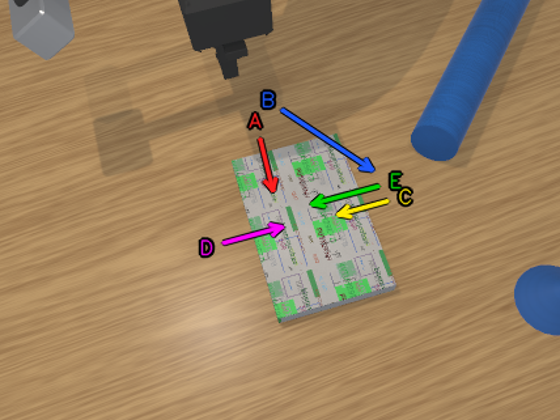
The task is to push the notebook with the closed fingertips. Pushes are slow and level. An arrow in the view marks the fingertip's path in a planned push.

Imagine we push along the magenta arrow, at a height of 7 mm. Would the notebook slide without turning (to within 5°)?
Yes.
